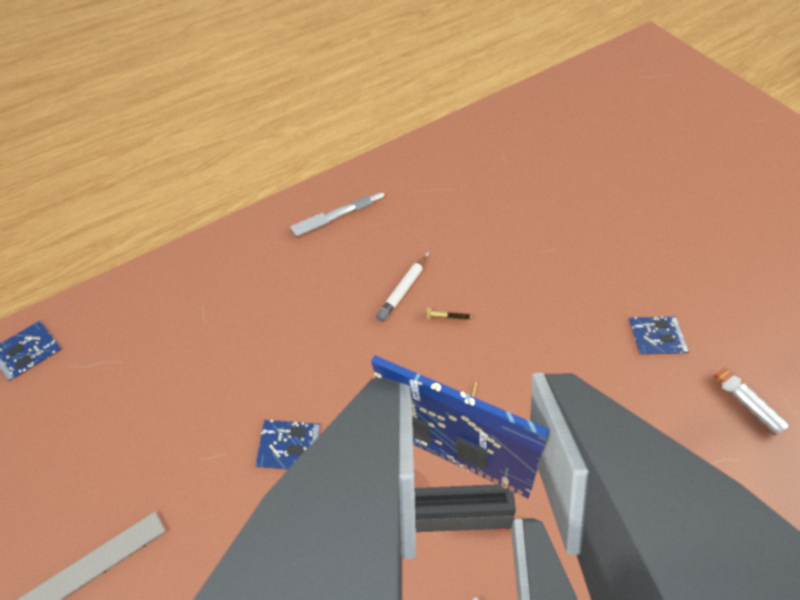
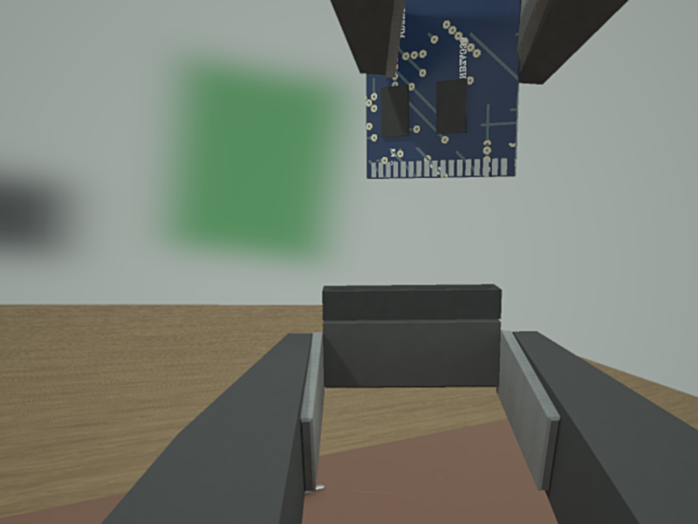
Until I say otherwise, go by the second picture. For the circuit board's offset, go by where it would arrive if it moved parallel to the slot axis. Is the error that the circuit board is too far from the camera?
Yes
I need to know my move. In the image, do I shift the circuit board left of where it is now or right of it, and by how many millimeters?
Left of it, 6.0 mm
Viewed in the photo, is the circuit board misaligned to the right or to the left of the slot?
Right
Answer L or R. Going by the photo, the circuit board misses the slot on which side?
R
